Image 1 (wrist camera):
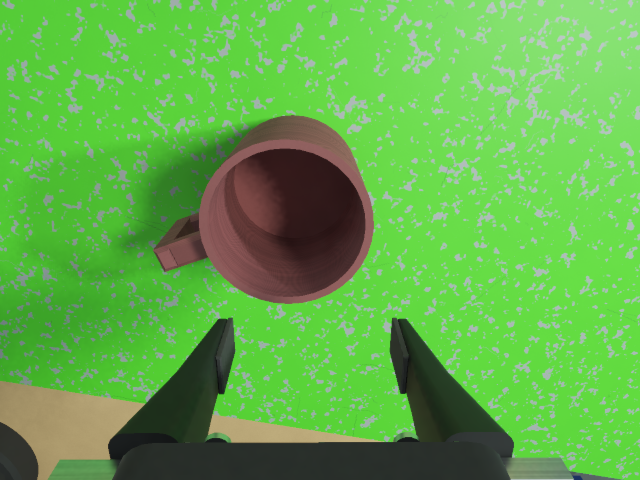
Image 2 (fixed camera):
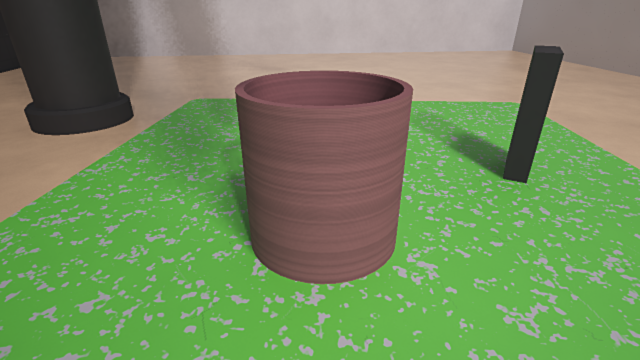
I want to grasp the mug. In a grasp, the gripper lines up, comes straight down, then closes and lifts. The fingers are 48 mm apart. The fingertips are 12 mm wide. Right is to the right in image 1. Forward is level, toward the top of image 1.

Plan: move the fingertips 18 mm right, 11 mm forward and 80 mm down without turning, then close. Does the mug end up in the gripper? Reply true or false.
true

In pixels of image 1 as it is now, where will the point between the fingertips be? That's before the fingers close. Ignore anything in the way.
[352, 215]
